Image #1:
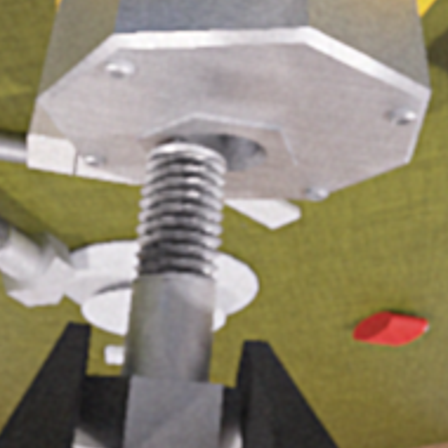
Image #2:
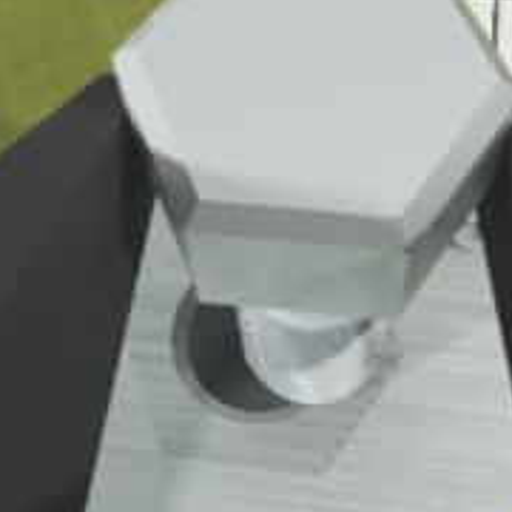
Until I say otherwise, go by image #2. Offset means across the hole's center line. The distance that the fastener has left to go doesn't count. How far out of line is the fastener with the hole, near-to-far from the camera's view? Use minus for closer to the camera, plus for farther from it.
-2 mm
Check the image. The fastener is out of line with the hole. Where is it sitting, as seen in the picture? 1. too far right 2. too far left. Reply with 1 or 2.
1
